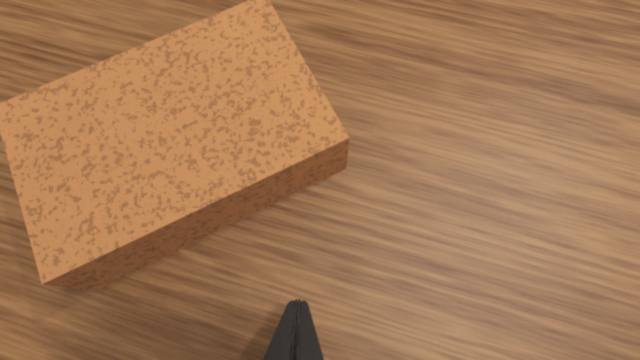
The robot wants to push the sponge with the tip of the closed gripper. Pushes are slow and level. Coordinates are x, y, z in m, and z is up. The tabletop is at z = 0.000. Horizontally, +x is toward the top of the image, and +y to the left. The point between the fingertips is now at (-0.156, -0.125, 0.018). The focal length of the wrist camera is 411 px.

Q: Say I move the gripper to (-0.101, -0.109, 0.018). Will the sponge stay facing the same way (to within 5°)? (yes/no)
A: no

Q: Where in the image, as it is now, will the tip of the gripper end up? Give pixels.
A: (256, 151)

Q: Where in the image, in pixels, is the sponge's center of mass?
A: (181, 139)

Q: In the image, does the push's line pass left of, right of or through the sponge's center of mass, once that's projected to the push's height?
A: Right of it

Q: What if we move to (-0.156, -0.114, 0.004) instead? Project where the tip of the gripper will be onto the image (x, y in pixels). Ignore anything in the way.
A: (269, 308)
